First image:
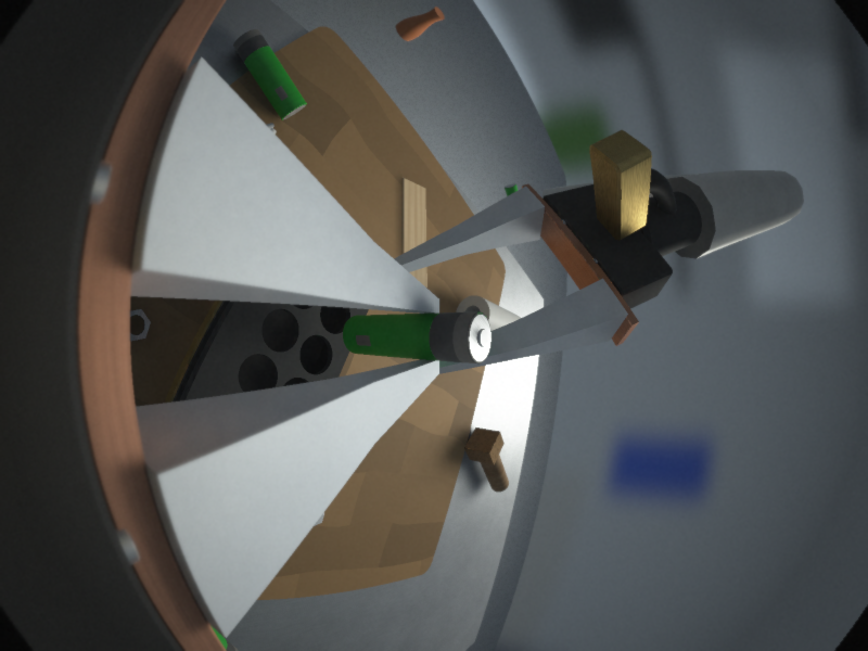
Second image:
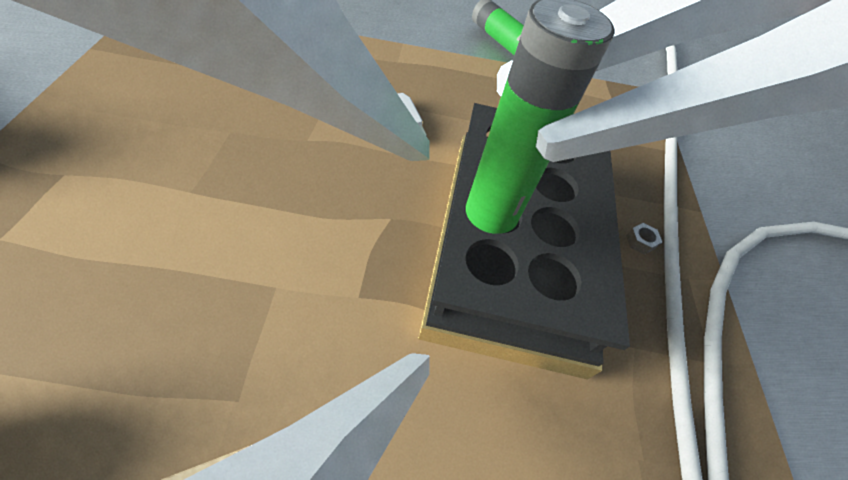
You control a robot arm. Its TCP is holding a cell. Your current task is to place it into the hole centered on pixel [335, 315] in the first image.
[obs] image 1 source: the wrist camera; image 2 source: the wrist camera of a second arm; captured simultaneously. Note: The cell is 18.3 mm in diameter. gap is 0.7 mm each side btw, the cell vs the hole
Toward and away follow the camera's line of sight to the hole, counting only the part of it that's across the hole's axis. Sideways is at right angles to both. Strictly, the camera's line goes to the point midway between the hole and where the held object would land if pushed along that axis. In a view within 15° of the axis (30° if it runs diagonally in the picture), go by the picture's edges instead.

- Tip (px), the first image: x=357, y=334
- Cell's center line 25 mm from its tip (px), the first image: x=395, y=335
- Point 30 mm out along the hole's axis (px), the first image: x=376, y=313
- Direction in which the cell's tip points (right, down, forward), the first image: [-0.81, 0.00, 0.58]
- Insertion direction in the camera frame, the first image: [-0.81, 0.00, 0.58]
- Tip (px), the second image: x=492, y=212
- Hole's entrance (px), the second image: x=492, y=261
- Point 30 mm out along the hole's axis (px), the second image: x=517, y=209
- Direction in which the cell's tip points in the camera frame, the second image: [-0.11, 0.56, 0.82]
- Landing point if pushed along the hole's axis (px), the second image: x=480, y=240
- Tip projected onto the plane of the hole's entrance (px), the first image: x=336, y=333

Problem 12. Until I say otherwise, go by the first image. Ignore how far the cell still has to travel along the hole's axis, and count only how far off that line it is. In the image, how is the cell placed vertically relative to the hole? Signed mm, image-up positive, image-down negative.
-9.7 mm

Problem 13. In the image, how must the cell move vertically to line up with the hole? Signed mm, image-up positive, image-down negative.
+9.7 mm

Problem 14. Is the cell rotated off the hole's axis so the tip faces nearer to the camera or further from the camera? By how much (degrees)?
0 degrees
